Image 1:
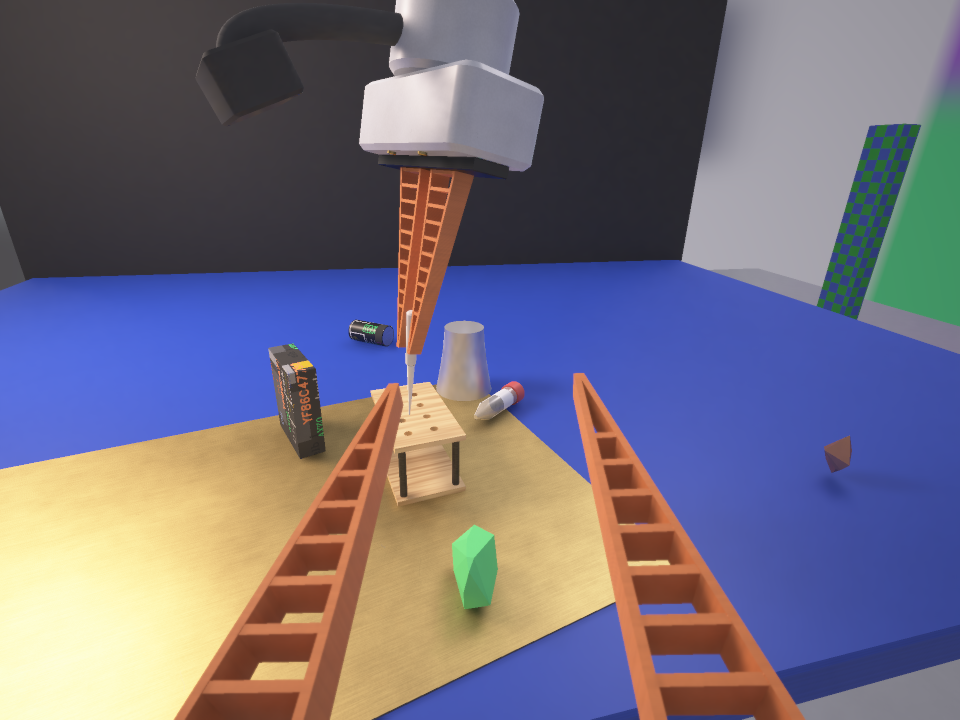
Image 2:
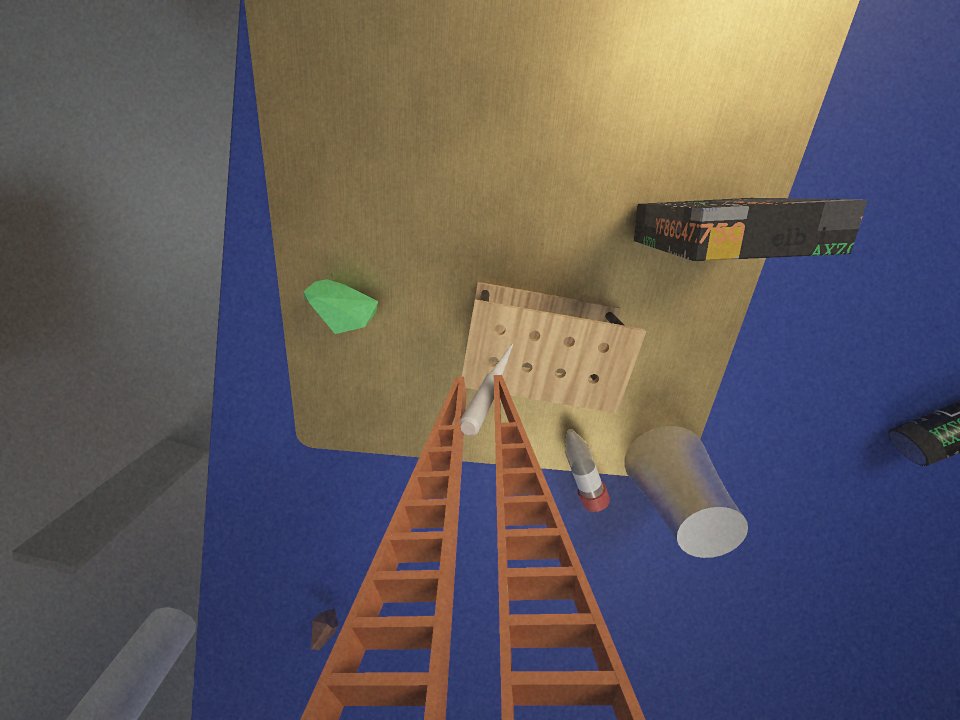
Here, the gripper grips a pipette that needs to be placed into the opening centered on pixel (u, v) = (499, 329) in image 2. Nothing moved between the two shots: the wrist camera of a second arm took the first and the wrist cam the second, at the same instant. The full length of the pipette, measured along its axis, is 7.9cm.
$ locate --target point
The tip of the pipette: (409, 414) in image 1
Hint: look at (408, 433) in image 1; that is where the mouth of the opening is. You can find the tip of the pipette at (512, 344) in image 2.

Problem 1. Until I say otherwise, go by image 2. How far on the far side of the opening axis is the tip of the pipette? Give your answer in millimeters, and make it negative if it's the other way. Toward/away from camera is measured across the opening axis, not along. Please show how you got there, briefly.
Image 2: tip at (512, 344), opening at (499, 329)
Image 1: tip at (409, 414), opening at (408, 433)
Let g be the gap along the axis, d the offset away from image 2's camera, and s the offset to the right in image 2
s ≈ 5.3 mm
In image 2 it looks 7.5 mm out along the axis: 0.32 g + 0.95 d - 0.04 s = 7.5
In image 1 it looks 12.6 mm out along the axis: 0.85 g + 0.25 d + 0.46 s = 12.6
Solving: g = 10.6 mm, d = 4.5 mm
Final answer: 4.5
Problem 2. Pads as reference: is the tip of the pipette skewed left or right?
Right
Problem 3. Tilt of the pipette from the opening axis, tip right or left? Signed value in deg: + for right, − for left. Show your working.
Tip at (512, 344)
50 mm back along its center line: (489, 387)
If it were straight, that would be at (518, 393)
The difference has a component of 28.3 px left
At about 2.73 px/mm, that's 28.3 / 2.73 = 10.4 mm
Its tail end leans asin(10.4 / 50) = 12° that way, so its tip points right
Final answer: 12
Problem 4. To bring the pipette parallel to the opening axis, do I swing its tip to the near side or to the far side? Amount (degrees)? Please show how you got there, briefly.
Tip at (512, 344)
50 mm back along its center line: (489, 387)
If it were straight, that would be at (518, 393)
The difference has a component of 7.0 px to the near side
At about 2.42 px/mm, that's 7.0 / 2.42 = 2.9 mm
Its tail end leans asin(2.9 / 50) = 3° that way, so its tip points to the far side
Final answer: 3° to the near side
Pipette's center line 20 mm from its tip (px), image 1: (410, 391)
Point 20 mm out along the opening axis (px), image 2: (500, 344)
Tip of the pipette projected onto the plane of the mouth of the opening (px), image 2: (511, 337)
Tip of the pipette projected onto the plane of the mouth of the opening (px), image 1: (410, 428)
